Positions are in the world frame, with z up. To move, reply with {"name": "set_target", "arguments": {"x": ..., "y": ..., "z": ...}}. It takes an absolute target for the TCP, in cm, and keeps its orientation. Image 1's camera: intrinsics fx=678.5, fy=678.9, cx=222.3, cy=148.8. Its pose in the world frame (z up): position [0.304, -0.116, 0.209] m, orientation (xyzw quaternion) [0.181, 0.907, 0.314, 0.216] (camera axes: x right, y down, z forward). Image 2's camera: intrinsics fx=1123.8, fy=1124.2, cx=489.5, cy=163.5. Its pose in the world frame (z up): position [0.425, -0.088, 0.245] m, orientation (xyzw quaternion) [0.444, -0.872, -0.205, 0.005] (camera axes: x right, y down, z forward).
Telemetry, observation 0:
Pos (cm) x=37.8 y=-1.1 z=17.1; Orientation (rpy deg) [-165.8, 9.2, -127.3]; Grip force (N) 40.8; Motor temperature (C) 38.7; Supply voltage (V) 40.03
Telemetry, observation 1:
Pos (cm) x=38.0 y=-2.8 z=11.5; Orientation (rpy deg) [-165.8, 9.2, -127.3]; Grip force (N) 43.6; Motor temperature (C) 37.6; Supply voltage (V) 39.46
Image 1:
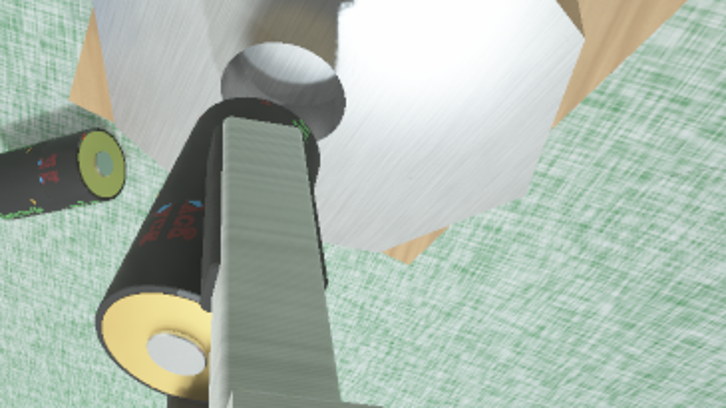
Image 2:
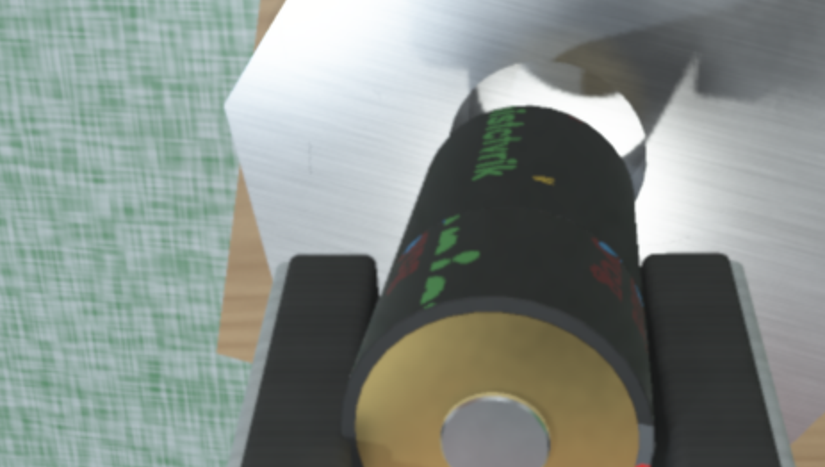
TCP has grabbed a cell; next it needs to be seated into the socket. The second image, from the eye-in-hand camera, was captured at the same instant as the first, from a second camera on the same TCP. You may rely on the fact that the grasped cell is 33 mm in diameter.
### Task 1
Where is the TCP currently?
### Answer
x=38.0 y=-2.8 z=11.5
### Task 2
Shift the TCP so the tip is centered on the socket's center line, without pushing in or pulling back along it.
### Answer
{"name": "set_target", "arguments": {"x": 37.9, "y": -2.7, "z": 11.5}}
